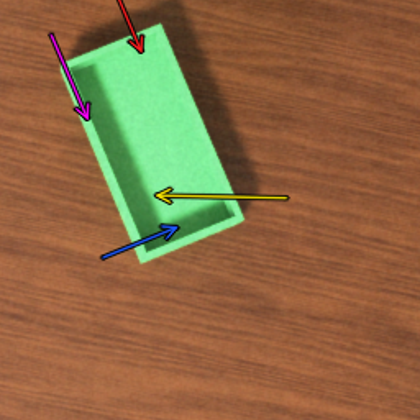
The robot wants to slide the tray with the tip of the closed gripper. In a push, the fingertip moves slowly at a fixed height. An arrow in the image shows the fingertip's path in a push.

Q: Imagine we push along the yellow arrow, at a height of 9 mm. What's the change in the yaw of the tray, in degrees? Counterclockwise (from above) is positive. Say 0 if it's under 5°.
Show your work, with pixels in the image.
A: The push goes from (286, 198) to (157, 195).
In the image, it goes mostly left.
The center of mass is at (150, 145).
The push's line passes below the center of mass.
Pushing left, below the center of mass, turns it clockwise.
Answer: -29
